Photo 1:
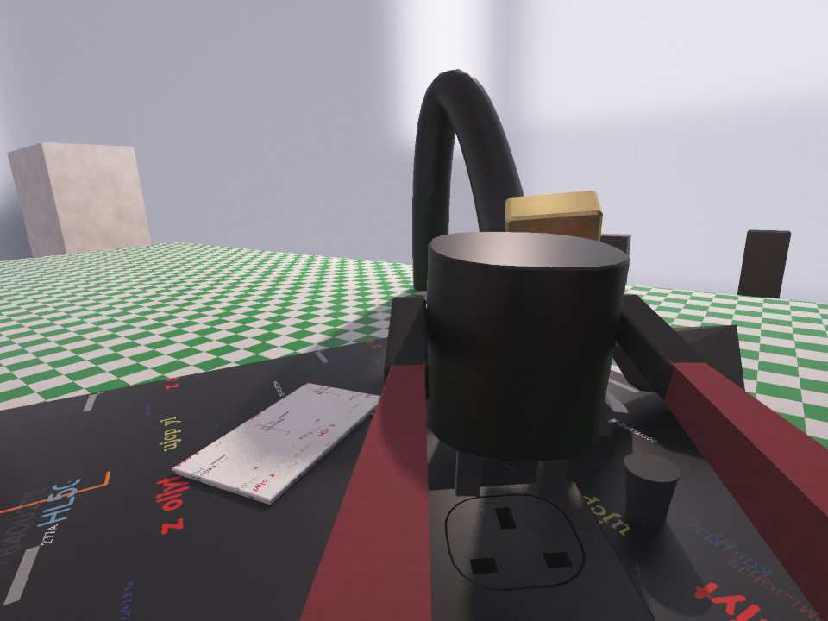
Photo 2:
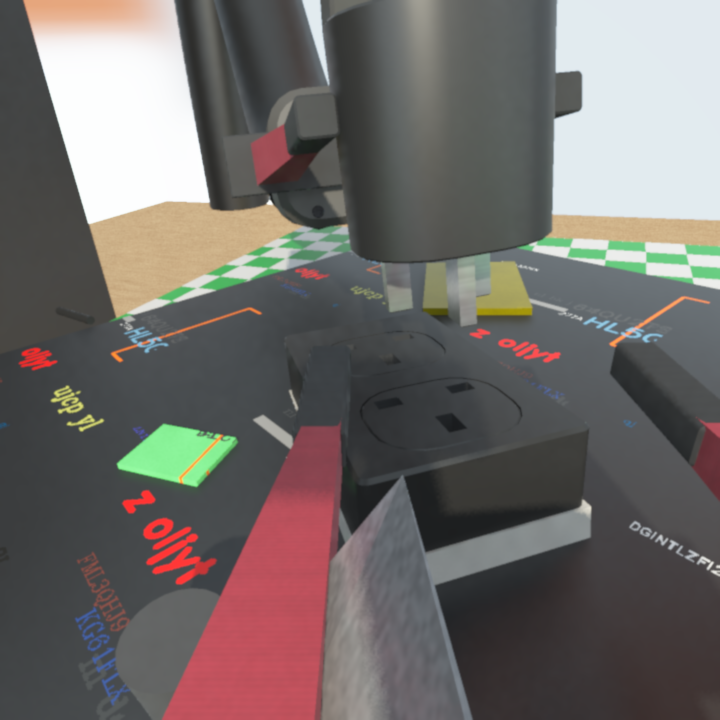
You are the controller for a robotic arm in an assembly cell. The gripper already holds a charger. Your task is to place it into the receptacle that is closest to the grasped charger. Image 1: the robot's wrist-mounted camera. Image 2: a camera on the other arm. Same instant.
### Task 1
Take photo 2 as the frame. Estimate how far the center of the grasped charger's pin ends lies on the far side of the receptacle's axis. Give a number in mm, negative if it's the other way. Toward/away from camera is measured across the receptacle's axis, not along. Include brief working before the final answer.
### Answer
Photo 2: leading end at [451, 312], receptacle at [438, 409]
Photo 1: leading end at [501, 469], receptacle at [511, 536]
Let g be the gap along the axis, d the offset away from photo 2's camera, and s the offset to the right in photo 2
s ≈ 3.9 mm
In photo 2 it looks 24.4 mm out along the axis: 0.88 g + 0.48 d - 0.01 s = 24.4
In photo 1 it looks 16.8 mm out along the axis: 0.7 g - 0.71 d + 0.07 s = 16.8
Solving: g = 26.3 mm, d = 2.7 mm
Answer: 2.7
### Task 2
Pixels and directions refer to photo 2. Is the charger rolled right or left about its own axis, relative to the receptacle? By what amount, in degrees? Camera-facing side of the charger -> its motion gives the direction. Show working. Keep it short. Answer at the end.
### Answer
Across its leading end, its midline runs from [397, 322] to [503, 302]
Matched to the receptacle, that would run from [399, 324] to [501, 301]
So it's rolled about 5° left
Answer: 5 degrees left
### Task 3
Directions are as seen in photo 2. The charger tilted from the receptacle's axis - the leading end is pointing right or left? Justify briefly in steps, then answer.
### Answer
Leading end at [451, 312]
50 mm back along its center line: [438, 94]
If it were straight, that would be at [447, 93]
The difference has a component of 8.4 px left
At about 4.69 px/mm, that's 8.4 / 4.69 = 1.8 mm
Its rear end leans asin(1.8 / 50) = 2° that way, so its leading end points right
Answer: Right
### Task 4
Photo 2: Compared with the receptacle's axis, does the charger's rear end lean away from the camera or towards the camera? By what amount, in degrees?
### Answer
1 degree towards
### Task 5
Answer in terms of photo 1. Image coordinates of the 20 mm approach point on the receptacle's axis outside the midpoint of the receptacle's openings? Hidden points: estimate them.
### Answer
[515, 484]
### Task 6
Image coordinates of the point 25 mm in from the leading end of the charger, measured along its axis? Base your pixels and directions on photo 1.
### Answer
[509, 394]
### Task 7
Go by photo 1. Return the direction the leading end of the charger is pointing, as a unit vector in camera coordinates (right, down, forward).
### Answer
[-0.02, 0.94, 0.33]
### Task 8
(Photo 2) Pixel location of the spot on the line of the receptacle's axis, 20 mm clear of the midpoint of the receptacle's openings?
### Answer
[436, 340]
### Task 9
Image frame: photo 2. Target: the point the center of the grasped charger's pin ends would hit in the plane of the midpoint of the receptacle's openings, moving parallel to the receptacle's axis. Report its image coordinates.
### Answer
[453, 405]
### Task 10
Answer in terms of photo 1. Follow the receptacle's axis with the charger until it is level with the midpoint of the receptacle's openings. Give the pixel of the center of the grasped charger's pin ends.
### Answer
[497, 539]
